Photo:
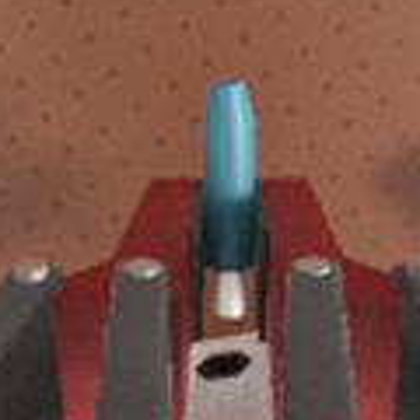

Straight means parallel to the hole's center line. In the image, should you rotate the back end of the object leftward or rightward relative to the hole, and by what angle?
Leftward, 10°
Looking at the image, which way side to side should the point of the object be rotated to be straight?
Right
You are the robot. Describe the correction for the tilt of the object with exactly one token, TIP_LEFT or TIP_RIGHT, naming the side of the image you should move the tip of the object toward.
TIP_RIGHT
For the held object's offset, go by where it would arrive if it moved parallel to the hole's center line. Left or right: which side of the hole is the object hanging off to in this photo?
right
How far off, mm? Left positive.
-3.5 mm
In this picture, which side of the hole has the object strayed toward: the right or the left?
It has strayed toward the right.
